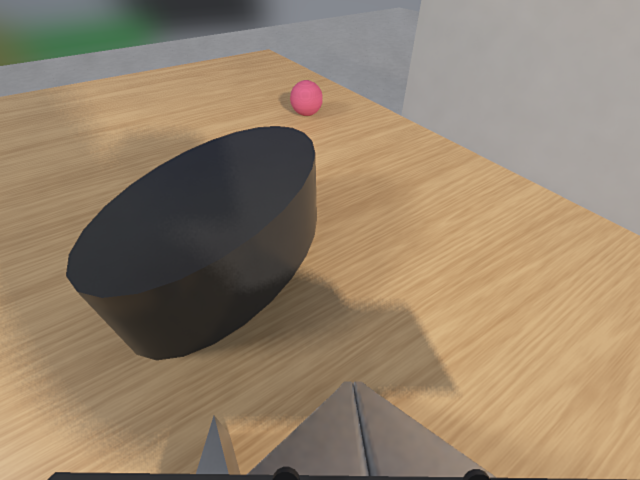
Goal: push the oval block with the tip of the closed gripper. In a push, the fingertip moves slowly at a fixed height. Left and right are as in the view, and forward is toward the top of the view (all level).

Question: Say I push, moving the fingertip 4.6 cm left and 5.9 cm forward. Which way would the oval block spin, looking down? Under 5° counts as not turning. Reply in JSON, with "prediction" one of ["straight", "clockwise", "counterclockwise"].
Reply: {"prediction": "straight"}

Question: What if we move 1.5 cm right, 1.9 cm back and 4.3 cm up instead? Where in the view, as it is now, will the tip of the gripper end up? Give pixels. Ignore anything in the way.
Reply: [441, 406]
